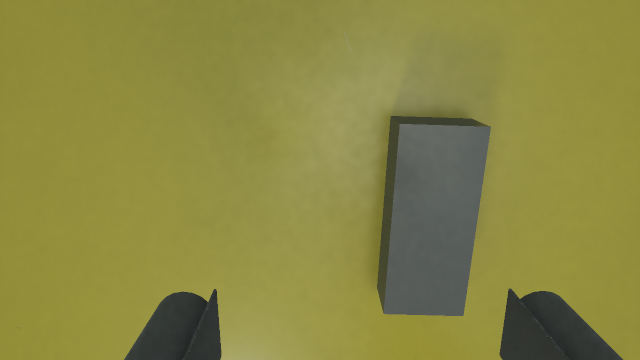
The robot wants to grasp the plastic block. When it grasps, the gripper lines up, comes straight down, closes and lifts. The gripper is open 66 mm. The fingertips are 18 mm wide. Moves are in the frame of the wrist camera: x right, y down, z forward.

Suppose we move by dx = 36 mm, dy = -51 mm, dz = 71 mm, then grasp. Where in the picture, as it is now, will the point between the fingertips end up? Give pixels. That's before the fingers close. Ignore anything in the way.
(433, 133)

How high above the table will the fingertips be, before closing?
9 mm

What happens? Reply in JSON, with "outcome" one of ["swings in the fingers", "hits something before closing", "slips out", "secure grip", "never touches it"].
{"outcome": "secure grip"}

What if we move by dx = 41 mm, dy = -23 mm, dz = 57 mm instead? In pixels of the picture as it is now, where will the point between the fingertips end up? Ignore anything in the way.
(458, 207)

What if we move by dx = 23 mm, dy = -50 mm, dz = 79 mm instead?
(399, 138)

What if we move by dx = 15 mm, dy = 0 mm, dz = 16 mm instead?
(412, 303)
